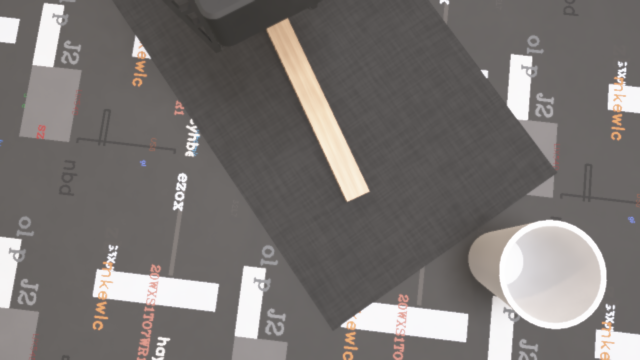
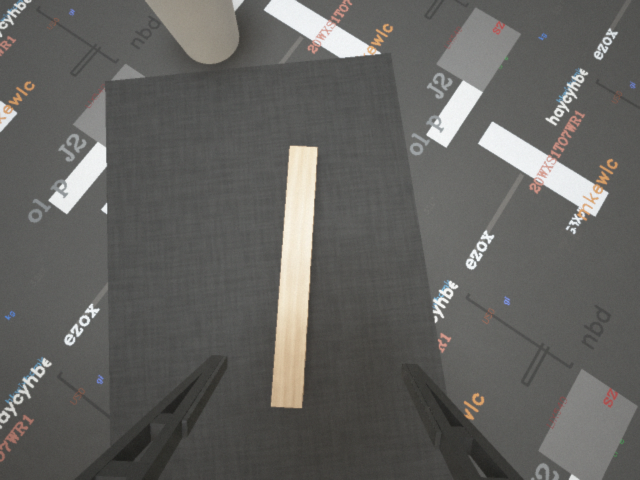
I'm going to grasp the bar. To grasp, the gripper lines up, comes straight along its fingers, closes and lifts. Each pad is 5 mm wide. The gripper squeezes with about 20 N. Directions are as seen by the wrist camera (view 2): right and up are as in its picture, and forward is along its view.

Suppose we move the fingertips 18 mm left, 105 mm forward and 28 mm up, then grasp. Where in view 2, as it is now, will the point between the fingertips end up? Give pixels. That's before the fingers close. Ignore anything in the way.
(295, 265)

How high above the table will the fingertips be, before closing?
7 mm

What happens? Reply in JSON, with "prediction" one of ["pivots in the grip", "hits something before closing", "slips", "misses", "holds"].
{"prediction": "holds"}

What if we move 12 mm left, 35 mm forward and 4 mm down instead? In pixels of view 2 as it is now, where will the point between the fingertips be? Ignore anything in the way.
(292, 339)

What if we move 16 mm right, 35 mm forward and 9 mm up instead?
(345, 314)

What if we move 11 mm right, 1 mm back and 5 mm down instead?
(342, 378)

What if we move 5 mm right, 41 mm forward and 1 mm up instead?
(324, 326)

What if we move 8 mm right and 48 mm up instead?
(334, 241)

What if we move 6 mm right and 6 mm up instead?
(330, 350)

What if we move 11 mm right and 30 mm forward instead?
(336, 336)

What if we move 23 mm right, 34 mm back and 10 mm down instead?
(400, 472)
